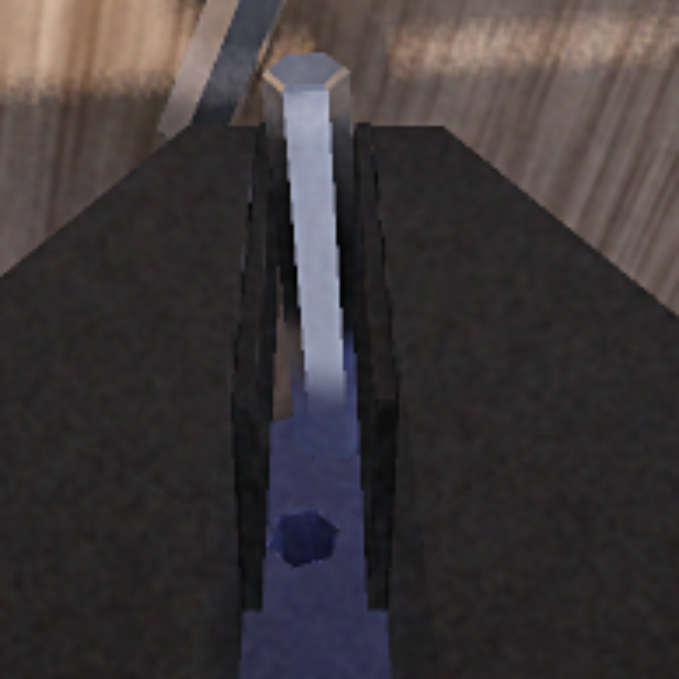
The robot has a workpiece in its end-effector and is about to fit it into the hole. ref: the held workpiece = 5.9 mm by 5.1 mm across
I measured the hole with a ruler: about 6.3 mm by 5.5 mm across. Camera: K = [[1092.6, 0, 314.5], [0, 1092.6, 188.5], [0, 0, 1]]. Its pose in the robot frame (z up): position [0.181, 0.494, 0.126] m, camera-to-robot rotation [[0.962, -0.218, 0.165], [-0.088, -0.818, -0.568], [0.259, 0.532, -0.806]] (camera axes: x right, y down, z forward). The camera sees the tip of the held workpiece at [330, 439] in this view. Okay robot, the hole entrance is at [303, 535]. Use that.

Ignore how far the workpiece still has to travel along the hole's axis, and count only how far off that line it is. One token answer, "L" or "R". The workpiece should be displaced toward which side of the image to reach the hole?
L
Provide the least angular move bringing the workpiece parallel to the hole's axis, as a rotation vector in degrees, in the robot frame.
[1, 0, 0]
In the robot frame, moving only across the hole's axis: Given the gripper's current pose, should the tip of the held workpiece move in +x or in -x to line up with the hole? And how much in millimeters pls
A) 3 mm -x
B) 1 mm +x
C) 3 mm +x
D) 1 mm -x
A
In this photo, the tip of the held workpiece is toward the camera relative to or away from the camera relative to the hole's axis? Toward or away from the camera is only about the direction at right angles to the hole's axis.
Away
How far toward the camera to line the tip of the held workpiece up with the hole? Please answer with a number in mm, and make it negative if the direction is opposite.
2
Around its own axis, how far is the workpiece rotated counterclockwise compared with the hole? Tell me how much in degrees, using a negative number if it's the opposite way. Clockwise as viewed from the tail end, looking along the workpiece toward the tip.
-15
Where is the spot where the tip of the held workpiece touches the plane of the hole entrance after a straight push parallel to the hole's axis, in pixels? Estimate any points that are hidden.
[336, 517]
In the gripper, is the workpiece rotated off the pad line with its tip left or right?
Right
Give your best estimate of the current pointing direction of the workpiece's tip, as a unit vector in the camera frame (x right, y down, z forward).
[0.06, 0.83, 0.55]
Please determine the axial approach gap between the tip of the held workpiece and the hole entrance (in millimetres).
10 mm
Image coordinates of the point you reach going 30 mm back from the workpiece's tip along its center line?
[309, 133]
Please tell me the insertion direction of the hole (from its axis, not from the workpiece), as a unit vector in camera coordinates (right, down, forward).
[0.06, 0.82, 0.56]
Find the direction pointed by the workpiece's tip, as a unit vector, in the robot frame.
[-0.04, -1.00, 0.01]
